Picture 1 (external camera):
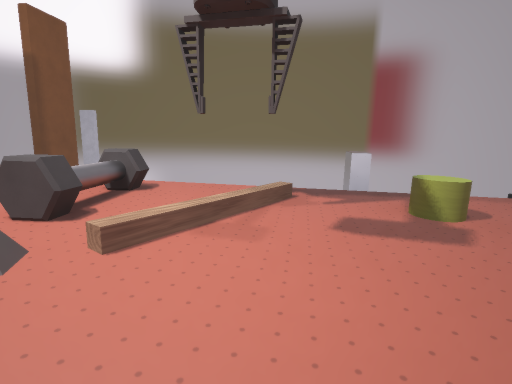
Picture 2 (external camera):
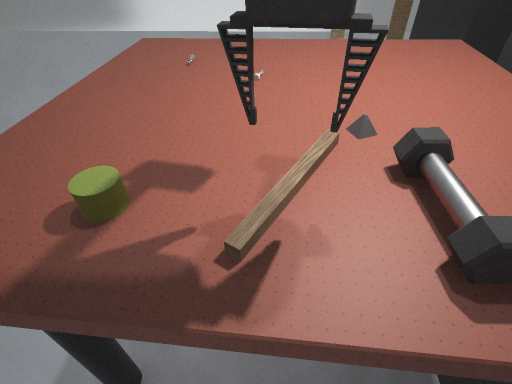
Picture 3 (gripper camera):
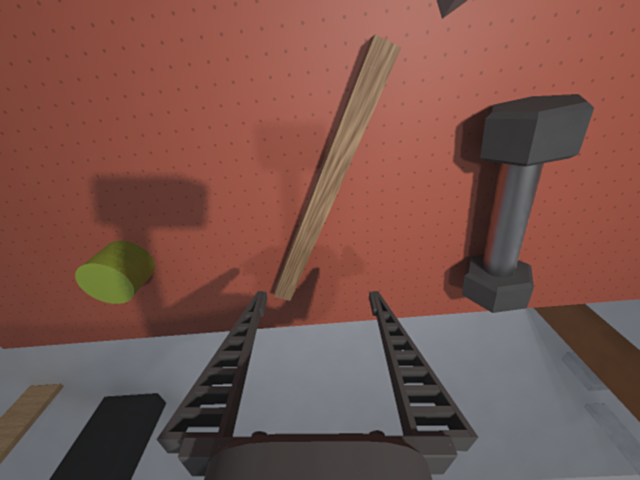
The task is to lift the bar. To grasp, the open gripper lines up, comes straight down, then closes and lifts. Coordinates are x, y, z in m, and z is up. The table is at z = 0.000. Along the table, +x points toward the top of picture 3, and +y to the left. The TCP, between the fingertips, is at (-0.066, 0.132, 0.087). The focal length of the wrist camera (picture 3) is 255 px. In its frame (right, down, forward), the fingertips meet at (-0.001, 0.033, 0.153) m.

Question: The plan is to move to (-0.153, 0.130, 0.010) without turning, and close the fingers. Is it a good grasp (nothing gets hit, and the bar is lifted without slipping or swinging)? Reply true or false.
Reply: false

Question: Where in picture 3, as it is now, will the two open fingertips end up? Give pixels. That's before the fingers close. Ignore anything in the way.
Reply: (290, 302) and (349, 302)

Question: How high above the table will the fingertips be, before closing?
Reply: 0.010 m

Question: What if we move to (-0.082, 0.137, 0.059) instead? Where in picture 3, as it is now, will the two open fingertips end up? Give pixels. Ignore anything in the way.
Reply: (268, 282) and (353, 282)

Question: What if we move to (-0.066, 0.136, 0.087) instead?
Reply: (260, 294) and (361, 294)

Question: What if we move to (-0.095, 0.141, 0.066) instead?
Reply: (264, 302) and (347, 302)

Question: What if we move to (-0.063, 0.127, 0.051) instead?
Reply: (281, 255) and (367, 255)

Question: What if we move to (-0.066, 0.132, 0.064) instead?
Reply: (273, 269) and (363, 269)

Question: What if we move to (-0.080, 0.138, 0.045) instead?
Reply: (270, 267) and (350, 267)

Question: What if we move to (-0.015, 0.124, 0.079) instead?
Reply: (274, 211) and (391, 211)

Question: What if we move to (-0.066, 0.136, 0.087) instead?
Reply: (260, 294) and (361, 294)
